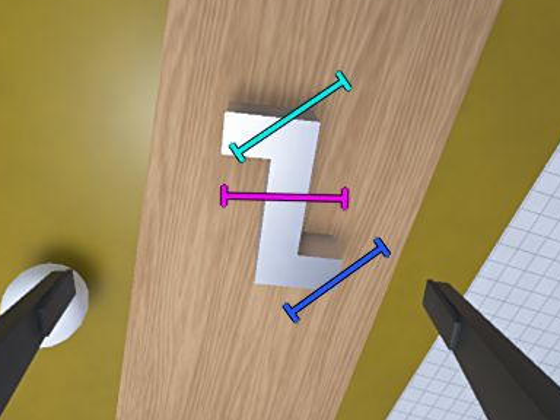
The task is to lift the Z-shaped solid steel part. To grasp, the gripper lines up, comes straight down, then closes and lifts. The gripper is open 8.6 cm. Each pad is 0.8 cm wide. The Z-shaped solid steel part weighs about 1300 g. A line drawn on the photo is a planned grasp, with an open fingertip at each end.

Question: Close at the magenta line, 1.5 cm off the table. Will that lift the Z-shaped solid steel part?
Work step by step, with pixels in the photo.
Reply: Open fingertips: (224, 195) and (344, 198)
Way in: clear.
The fingers overlap it by 1.9 cm from their tips.
Width at the pads: 2.7 cm
Once gripped, the pads press on it about 5° from head-on.
Weight: about 1300 g
Center of mass: (283, 198), 0.0 cm horizontally from the middle of where it's gripped
The pads can hold that.
Answer: Yes.
